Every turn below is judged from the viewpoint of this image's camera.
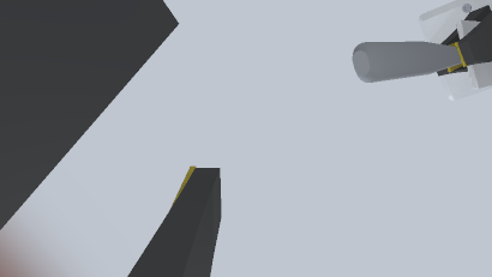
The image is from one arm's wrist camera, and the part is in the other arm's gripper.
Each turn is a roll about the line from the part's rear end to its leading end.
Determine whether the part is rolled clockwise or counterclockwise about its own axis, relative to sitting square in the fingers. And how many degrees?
4.6° clockwise
